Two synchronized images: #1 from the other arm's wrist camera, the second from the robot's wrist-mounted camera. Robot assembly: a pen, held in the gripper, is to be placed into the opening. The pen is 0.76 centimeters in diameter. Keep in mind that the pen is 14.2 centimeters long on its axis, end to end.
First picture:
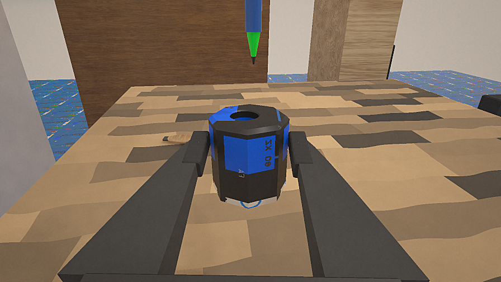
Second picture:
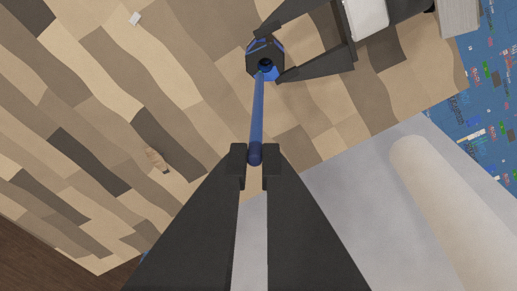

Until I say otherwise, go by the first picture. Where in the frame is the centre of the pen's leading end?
[253, 64]
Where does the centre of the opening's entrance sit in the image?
[244, 114]
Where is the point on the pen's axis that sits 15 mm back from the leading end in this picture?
[253, 31]
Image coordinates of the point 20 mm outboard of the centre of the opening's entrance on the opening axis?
[243, 76]
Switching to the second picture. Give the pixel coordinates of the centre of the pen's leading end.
[260, 70]
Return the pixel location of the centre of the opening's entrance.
[265, 65]
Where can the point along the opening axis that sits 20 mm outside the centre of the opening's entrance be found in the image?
[265, 72]
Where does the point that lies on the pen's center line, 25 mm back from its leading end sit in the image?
[259, 79]
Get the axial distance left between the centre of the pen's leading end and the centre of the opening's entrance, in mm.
25.2
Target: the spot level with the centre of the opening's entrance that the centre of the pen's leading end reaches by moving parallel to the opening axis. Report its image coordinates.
[260, 62]
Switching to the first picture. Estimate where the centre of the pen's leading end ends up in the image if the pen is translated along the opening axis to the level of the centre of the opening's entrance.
[253, 112]
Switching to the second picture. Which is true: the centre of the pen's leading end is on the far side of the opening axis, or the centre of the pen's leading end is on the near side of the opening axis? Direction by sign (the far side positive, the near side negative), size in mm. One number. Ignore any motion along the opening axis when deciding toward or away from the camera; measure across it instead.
-3.1
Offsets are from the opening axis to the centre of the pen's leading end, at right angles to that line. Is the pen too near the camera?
Yes
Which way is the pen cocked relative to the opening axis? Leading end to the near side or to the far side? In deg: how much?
0°
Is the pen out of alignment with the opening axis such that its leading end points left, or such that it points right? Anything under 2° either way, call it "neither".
neither
